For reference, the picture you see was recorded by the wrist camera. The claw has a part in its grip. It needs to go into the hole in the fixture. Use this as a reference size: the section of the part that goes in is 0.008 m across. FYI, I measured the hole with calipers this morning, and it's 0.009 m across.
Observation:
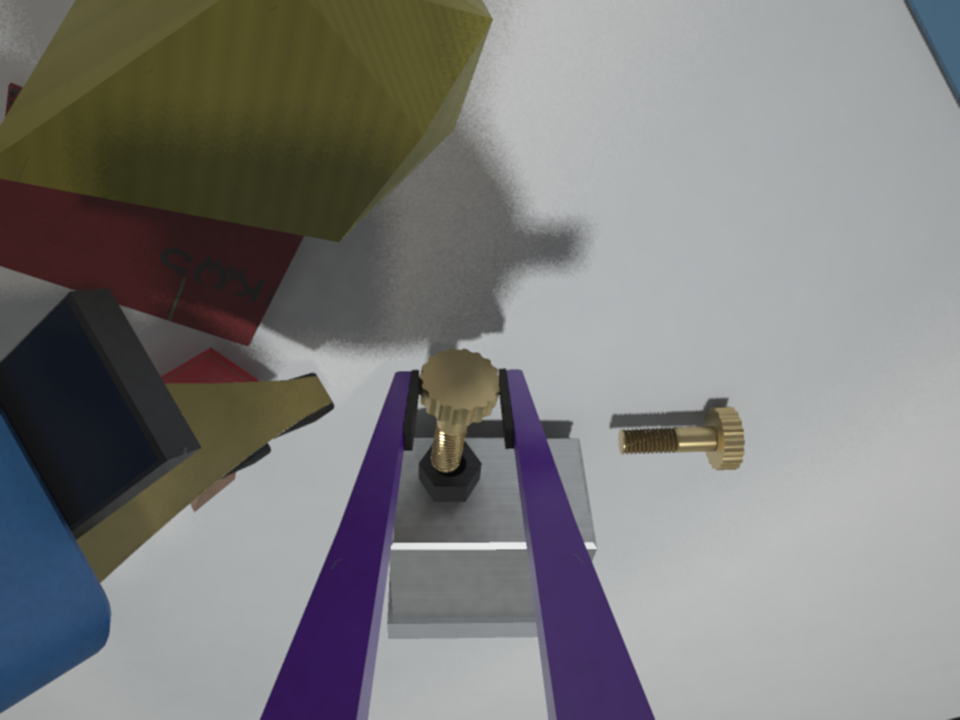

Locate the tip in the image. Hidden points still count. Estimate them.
(445, 460)
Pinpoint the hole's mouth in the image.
(450, 463)
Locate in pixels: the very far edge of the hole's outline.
(451, 449)
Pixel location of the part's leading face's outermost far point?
(445, 448)
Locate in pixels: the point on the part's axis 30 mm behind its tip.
(458, 389)
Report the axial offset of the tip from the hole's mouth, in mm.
5.1 mm
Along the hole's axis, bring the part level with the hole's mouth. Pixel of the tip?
(444, 470)
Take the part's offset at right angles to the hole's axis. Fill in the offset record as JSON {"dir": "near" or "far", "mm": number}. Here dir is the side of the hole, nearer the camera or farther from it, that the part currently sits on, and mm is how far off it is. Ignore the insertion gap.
{"dir": "near", "mm": 2.5}
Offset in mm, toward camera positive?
2.5 mm
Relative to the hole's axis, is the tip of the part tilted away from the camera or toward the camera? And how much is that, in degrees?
toward, 1 degree
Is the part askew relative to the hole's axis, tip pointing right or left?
left
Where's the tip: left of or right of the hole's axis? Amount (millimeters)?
left, 1.5 mm
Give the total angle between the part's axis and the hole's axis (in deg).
4 degrees
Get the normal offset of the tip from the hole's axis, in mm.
2.9 mm
